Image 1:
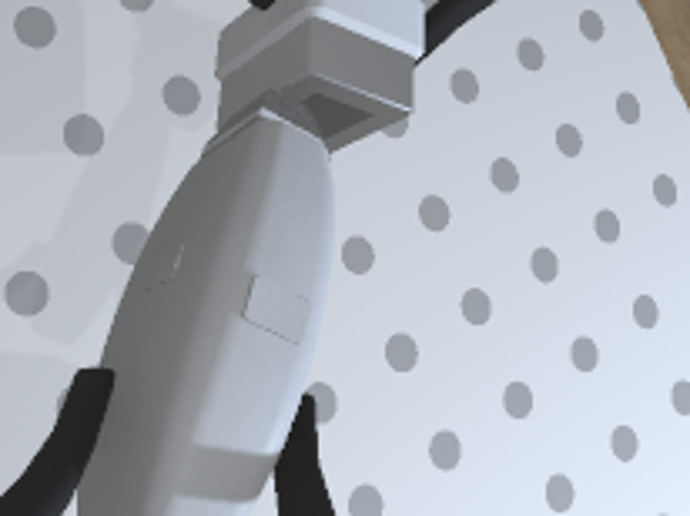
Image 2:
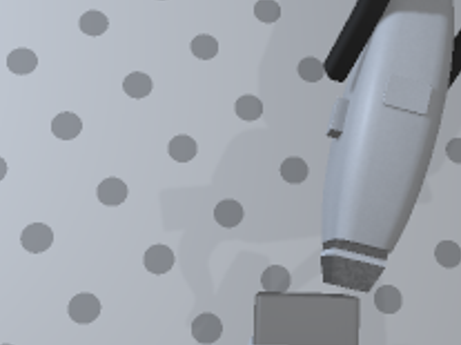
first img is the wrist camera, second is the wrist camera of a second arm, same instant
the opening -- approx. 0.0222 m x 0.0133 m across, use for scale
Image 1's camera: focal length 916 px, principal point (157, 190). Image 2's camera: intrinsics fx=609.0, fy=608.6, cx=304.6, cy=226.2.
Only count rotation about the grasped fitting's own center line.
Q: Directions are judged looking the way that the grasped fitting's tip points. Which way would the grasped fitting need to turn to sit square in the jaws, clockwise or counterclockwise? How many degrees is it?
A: counterclockwise, 29°
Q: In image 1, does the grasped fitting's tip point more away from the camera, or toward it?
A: away
